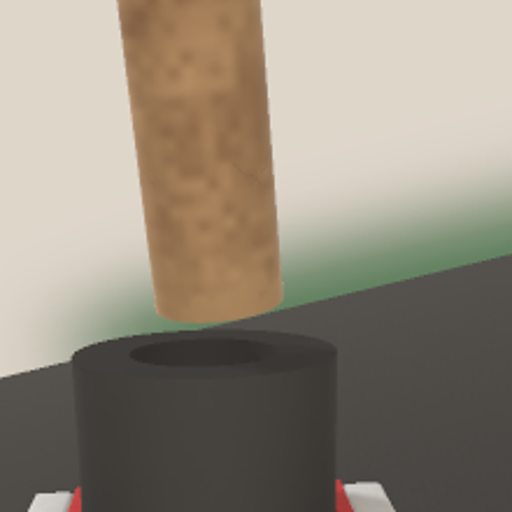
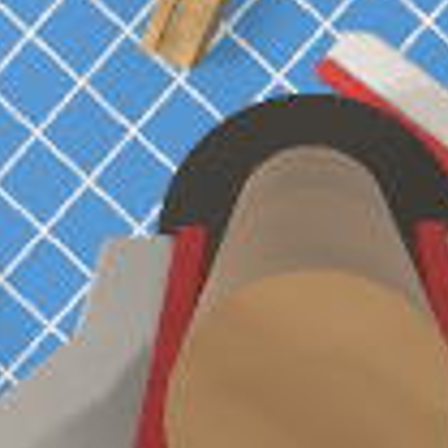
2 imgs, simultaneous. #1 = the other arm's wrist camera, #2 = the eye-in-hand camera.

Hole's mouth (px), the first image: (204, 352)
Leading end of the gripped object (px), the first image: (219, 302)
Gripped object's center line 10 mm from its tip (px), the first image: (206, 179)
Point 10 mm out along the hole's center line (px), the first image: (200, 228)
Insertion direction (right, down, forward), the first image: [0.02, 0.94, 0.34]
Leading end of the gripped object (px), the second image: (311, 222)
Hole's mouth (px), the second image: (310, 247)
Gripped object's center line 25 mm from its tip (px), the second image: (312, 260)
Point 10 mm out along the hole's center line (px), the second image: (301, 240)
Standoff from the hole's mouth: 3.9 mm
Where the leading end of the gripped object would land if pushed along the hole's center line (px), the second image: (314, 225)
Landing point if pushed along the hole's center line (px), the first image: (220, 350)

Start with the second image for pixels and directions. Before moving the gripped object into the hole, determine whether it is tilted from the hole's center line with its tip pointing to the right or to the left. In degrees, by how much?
4° left

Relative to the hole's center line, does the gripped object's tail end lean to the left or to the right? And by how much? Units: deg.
4° right

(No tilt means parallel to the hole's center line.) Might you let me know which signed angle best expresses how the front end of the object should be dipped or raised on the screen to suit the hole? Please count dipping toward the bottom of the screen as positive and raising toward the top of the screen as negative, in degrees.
+8°

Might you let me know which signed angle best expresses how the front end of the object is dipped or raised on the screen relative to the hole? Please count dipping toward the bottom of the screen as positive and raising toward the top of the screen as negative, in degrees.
-8°

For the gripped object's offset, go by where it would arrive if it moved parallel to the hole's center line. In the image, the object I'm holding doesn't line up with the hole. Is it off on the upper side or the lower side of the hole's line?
upper

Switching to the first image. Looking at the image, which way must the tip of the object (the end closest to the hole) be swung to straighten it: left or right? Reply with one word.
left
